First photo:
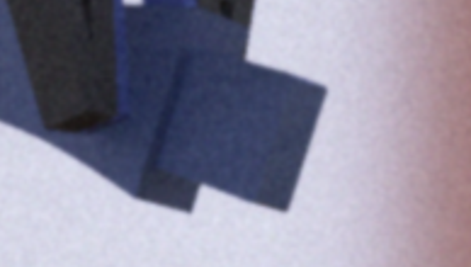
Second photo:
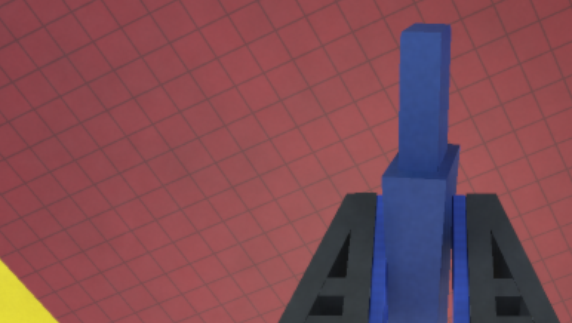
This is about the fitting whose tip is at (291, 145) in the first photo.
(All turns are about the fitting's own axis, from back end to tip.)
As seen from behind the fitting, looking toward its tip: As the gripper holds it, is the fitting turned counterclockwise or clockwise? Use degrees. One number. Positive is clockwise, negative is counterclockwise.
-6
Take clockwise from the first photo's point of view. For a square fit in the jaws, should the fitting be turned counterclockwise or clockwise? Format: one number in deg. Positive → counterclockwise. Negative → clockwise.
6
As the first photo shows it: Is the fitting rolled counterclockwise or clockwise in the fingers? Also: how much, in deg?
6° clockwise
